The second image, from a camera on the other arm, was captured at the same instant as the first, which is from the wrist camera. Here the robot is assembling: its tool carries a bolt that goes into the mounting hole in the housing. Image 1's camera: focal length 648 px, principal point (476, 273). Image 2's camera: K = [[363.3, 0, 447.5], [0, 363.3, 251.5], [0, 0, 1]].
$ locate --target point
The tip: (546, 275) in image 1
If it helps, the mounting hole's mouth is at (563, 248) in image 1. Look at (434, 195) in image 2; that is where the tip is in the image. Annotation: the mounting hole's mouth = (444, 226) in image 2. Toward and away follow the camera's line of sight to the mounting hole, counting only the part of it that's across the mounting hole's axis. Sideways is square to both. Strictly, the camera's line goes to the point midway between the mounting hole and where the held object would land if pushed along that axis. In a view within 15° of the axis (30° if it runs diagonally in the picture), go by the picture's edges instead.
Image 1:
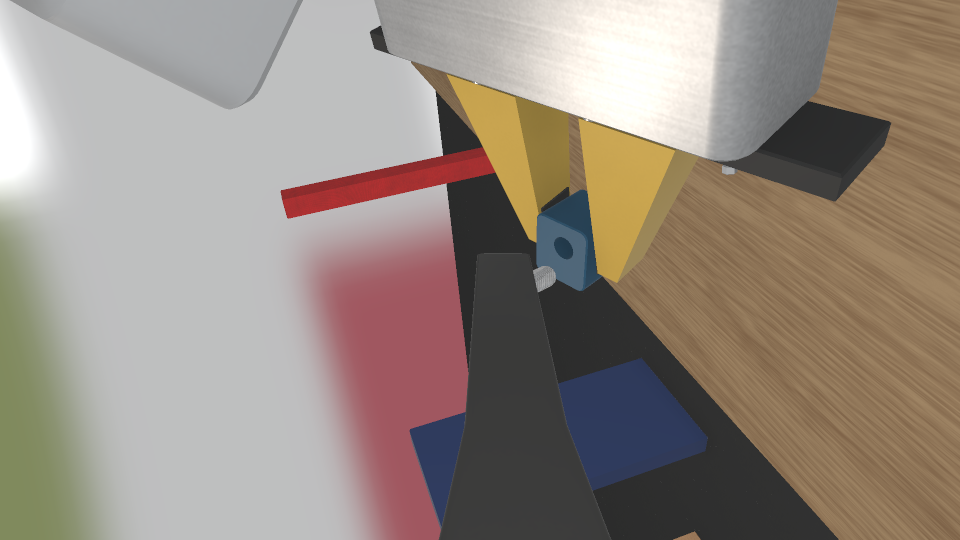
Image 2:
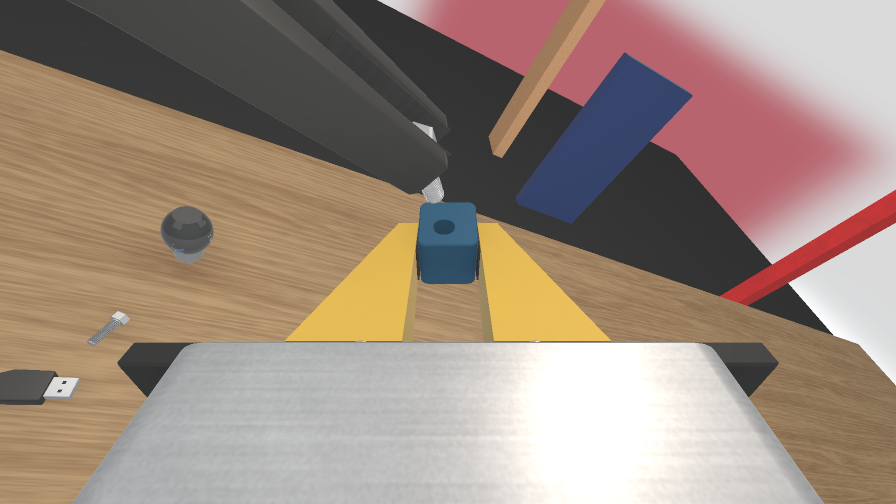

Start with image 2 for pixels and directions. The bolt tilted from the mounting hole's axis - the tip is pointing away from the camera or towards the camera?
away
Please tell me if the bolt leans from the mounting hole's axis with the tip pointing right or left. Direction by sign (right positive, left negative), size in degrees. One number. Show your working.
Tip at (434, 195)
10 mm back along its center line: (427, 175)
If it were straight, that would be at (433, 166)
The difference has a component of 6.7 px left
At about 3.65 px/mm, that's 6.7 / 3.65 = 1.8 mm
Its back end leans asin(1.8 / 10) = 10° that way, so its tip points right
Answer: 10
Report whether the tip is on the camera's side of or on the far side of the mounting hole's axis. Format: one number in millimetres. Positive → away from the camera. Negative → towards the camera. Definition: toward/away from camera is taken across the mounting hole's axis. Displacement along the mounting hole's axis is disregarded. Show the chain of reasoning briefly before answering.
Image 2: tip at (434, 195), mounting hole at (444, 226)
Image 1: tip at (546, 275), mounting hole at (563, 248)
Let g be the gap along the axis, d the offset away from image 2's camera, and s the offset to the right in image 2
s ≈ -2.7 mm
In image 2 it looks 9.3 mm out along the axis: 0.73 g + 0.68 d + 0.01 s = 9.3
In image 1 it looks 3.8 mm across the axis (down is positive): 0.69 d - 0.73 s = 3.8
Solving: g = 10.3 mm, d = 2.7 mm
Answer: 2.7
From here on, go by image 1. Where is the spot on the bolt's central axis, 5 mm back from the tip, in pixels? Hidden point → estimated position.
(538, 280)
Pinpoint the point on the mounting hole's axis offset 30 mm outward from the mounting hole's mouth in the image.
(488, 297)
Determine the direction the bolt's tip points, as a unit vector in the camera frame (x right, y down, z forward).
[0.56, -0.23, 0.80]
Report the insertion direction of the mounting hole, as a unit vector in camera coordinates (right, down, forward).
[0.72, -0.45, 0.54]
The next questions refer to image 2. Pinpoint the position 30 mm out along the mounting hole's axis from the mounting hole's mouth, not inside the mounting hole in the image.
(443, 139)
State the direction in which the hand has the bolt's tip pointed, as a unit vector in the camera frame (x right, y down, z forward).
[0.17, 0.40, 0.90]
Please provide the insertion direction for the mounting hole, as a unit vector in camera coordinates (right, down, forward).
[0.00, 0.69, 0.73]
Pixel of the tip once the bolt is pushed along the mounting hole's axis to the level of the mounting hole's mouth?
(435, 221)
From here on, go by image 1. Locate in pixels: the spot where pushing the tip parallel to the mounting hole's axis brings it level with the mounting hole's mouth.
(570, 259)
